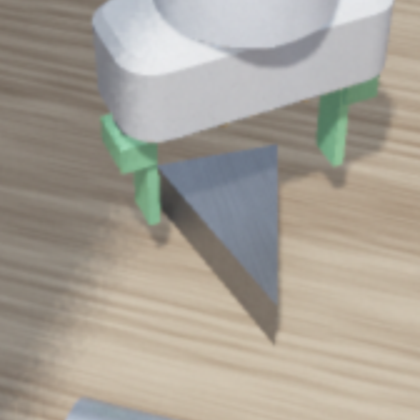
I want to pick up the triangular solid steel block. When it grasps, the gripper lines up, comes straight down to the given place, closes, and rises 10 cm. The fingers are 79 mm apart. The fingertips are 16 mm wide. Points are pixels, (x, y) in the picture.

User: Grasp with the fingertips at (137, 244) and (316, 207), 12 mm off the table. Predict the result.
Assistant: It's held firmly, and lifts cleanly.
